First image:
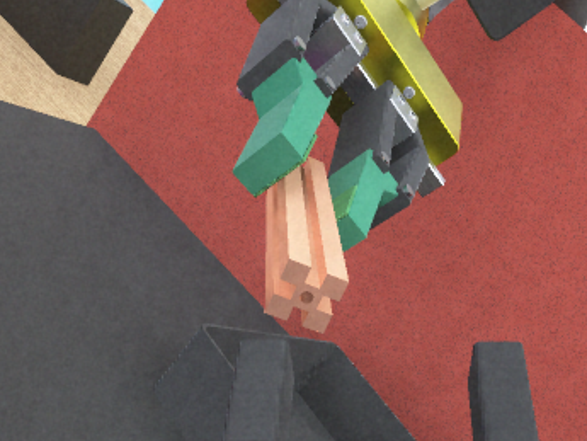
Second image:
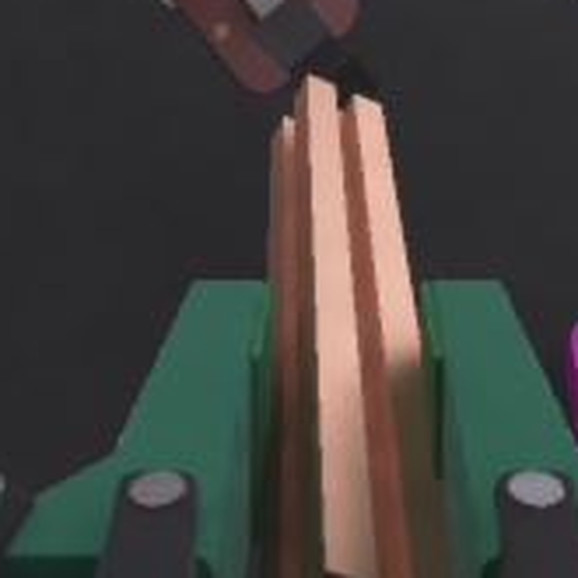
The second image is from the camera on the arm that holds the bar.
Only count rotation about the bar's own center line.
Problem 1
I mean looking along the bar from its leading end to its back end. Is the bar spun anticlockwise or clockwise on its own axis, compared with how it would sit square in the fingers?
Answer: anticlockwise
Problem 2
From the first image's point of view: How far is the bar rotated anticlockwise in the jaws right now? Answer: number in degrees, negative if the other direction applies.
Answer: 27
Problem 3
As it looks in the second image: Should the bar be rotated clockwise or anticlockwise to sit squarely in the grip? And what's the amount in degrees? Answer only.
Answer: anticlockwise, 27°
